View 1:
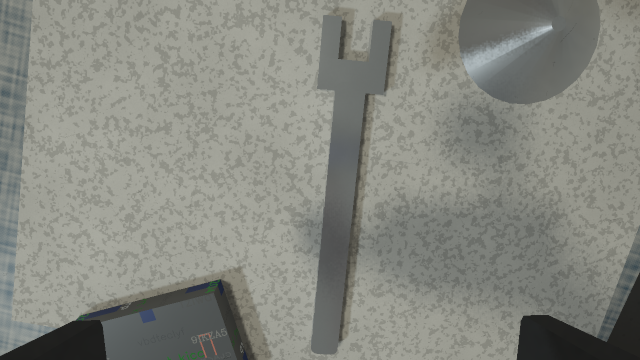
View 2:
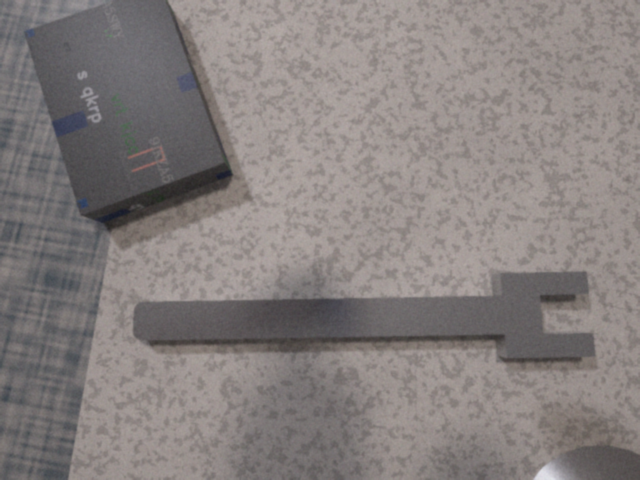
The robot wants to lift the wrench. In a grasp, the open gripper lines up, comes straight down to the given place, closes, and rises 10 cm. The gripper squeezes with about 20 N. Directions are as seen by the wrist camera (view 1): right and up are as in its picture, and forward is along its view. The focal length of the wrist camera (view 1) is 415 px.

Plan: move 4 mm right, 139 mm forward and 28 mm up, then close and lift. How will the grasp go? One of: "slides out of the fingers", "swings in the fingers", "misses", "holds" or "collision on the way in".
holds

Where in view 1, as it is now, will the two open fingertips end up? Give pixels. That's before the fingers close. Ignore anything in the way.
(236, 203) and (412, 202)

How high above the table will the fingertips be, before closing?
5 mm
